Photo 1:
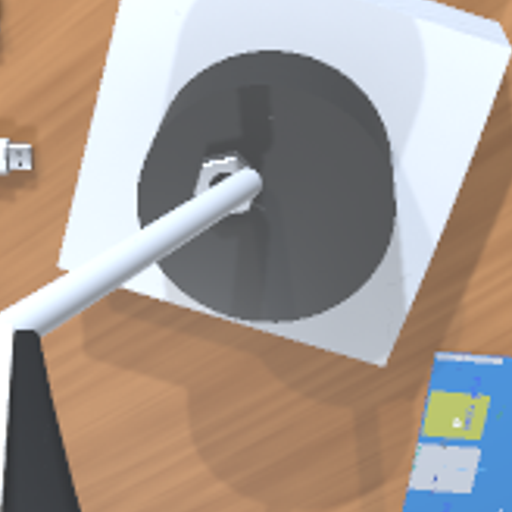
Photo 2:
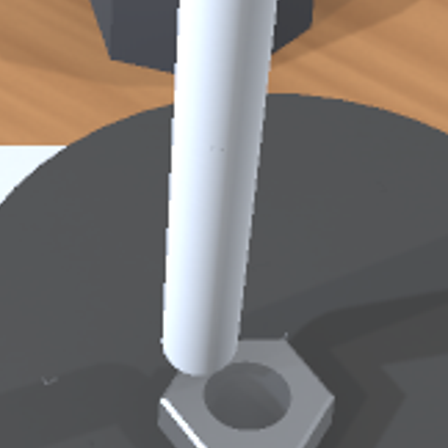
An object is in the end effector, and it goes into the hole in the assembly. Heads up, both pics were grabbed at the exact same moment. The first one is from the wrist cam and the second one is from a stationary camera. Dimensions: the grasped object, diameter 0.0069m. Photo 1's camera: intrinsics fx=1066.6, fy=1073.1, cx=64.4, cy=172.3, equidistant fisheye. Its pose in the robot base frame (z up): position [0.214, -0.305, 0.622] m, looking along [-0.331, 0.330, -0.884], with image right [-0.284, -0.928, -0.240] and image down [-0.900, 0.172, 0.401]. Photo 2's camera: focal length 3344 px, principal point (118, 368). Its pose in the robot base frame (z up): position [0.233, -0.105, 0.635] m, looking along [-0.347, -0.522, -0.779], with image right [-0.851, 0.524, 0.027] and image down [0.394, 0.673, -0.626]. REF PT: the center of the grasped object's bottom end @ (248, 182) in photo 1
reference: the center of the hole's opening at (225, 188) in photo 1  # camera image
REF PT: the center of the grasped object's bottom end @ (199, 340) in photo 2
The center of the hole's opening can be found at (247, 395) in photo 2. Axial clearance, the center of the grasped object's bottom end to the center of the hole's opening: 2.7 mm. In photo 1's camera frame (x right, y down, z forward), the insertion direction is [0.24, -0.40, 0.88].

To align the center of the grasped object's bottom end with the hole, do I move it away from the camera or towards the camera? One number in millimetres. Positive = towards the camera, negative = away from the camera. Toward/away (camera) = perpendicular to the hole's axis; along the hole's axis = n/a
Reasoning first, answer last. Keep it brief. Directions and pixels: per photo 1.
Photo 1: tip at (248, 182), hole at (225, 188)
Photo 2: tip at (199, 340), hole at (247, 395)
Let g be the gap along the axis, d the offset away from photo 1's camera, and s the offset to the right in photo 1
s ≈ 4.8 mm
In photo 1 it looks -2.5 mm out along the axis: 0.43 g + 0.9 d - 0.02 s = -2.5
In photo 2 it looks 4.7 mm out along the axis: 0.62 g + 0.16 d + 0.77 s = 4.7
Solving: g = 2.6 mm, d = -3.9 mm
Final answer: -3.9
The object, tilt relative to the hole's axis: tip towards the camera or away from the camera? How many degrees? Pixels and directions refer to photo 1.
Away, 4 degrees
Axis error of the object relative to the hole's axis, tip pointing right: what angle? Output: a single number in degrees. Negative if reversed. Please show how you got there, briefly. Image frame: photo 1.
Tip at (248, 182)
50 mm back along its center line: (143, 249)
If it were straight, that would be at (224, 291)
The difference has a component of 89.2 px left
At about 5.23 px/mm, that's 89.2 / 5.23 = 17.1 mm
Its rear end leans asin(17.1 / 50) = 20° that way, so its tip points right
Final answer: 20
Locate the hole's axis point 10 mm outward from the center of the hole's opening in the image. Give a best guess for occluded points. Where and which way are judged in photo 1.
(221, 206)
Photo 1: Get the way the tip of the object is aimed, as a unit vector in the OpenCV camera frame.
[0.55, -0.25, 0.80]
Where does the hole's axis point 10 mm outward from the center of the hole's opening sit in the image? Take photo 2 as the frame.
(253, 327)
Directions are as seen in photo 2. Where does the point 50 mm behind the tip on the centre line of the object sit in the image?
(217, 132)
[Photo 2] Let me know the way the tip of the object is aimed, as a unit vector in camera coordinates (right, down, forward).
[0.00, 0.32, 0.95]
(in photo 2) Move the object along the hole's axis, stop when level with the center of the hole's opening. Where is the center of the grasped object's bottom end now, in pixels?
(198, 358)
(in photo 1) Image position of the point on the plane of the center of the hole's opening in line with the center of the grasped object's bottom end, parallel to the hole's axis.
(249, 178)
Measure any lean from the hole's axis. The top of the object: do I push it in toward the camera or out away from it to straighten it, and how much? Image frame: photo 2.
Out away from the camera, 20 degrees
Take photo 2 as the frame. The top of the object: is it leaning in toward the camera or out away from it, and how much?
In toward the camera, 20 degrees
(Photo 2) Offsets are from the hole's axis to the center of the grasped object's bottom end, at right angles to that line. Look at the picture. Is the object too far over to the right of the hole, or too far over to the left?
left
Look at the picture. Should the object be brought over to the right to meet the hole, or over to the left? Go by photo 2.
right
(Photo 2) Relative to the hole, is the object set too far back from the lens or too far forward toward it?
Too far back from the lens, 3.9 mm.
